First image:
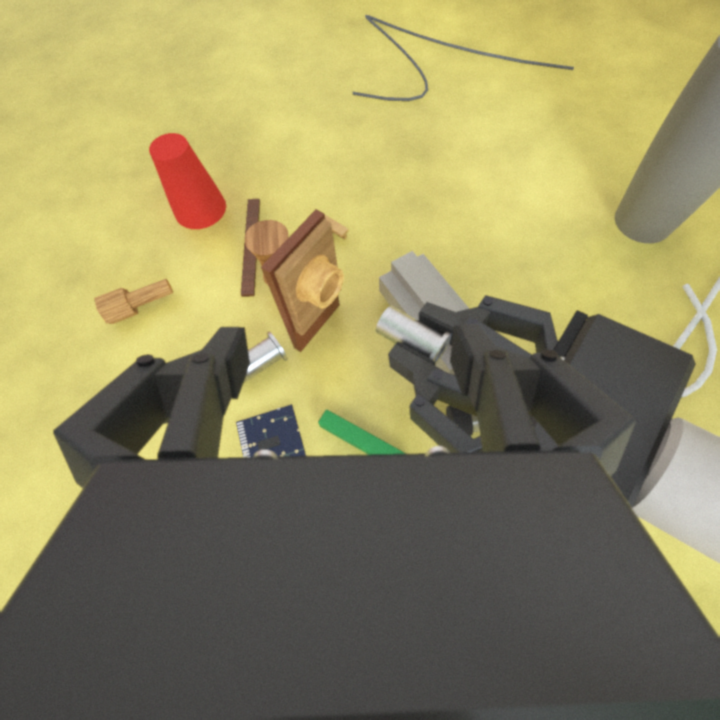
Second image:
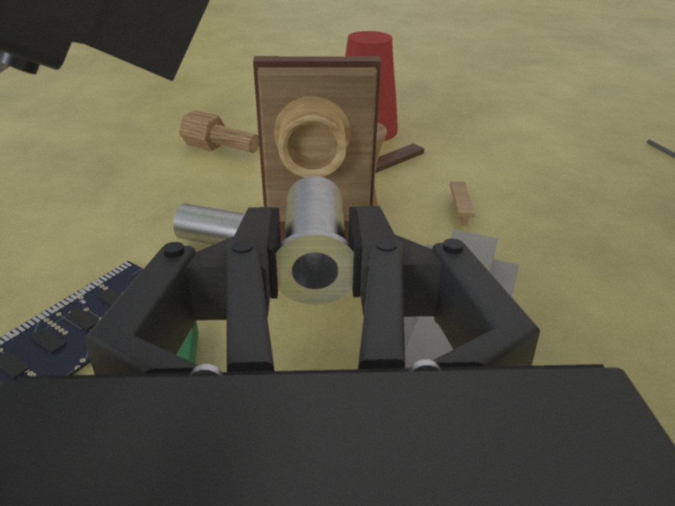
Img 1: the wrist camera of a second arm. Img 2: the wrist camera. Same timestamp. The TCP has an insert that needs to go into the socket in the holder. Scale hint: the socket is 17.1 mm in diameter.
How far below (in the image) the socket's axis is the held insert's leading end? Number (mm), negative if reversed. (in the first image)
-0.3
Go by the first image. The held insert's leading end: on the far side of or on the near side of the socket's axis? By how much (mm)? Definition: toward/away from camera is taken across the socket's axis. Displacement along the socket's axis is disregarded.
Far side, 0.4 mm
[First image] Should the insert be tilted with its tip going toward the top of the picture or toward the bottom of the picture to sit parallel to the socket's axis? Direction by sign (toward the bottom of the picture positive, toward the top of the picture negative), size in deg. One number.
0.2
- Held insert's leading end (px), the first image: (384, 319)
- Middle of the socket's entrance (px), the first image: (331, 289)
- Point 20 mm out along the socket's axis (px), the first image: (362, 307)
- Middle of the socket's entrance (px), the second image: (312, 148)
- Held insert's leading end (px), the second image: (314, 200)
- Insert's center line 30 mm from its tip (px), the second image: (315, 263)
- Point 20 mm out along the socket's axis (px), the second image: (312, 177)
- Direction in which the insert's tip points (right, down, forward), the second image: [-0.04, -0.59, 0.81]
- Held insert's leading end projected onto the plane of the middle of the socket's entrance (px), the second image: (313, 149)
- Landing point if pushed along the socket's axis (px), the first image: (331, 288)
